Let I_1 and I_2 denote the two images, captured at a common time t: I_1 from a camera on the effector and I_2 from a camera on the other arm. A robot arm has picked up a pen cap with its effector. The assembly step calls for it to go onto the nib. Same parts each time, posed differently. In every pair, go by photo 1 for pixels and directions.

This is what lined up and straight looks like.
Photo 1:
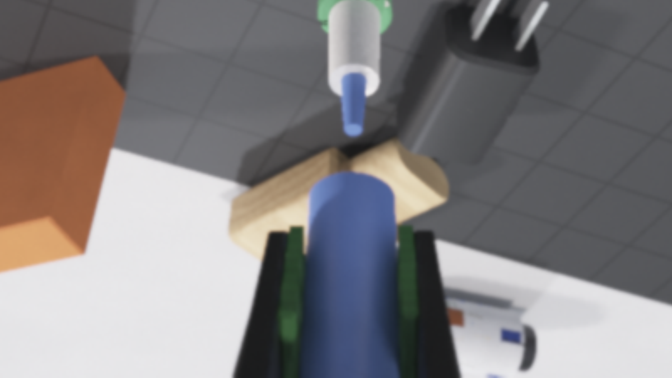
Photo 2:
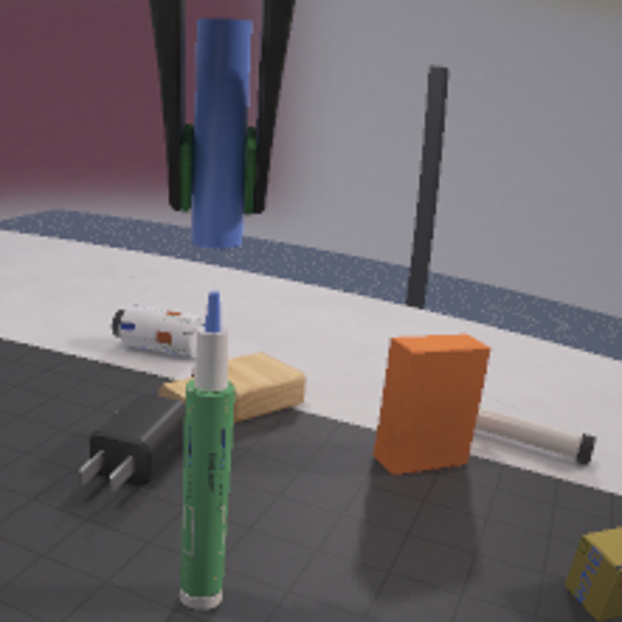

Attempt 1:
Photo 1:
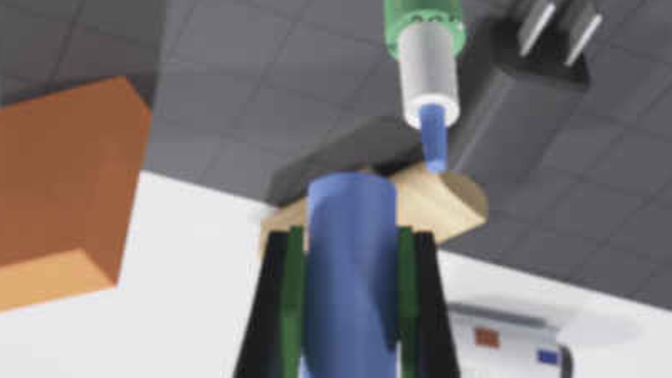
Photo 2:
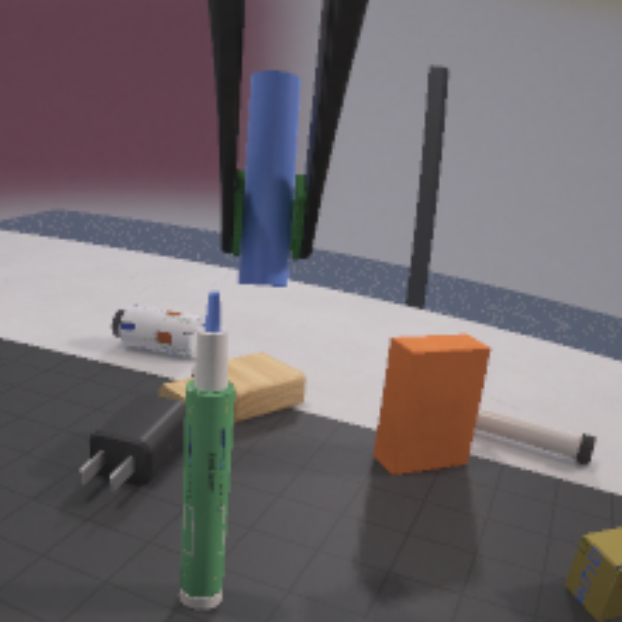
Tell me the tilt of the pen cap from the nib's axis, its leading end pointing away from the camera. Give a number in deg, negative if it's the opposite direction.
-15

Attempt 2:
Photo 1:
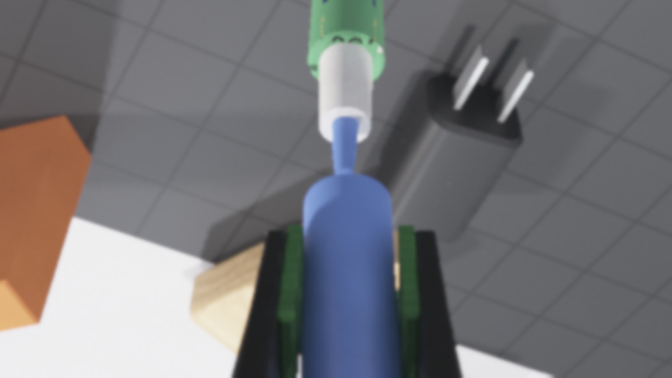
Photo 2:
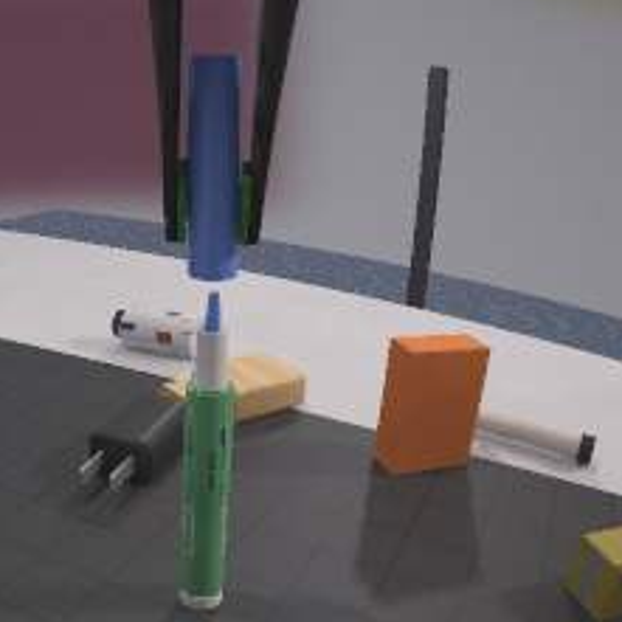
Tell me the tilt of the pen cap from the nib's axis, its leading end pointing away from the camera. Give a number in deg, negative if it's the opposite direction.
1

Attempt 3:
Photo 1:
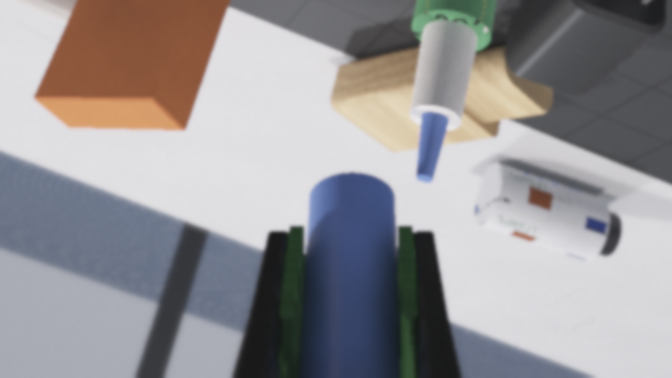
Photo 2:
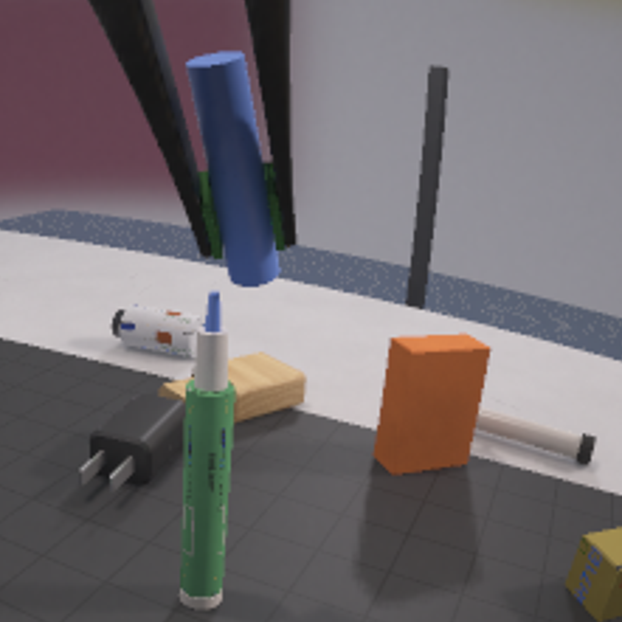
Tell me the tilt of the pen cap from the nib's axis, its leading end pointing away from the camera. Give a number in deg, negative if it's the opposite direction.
16
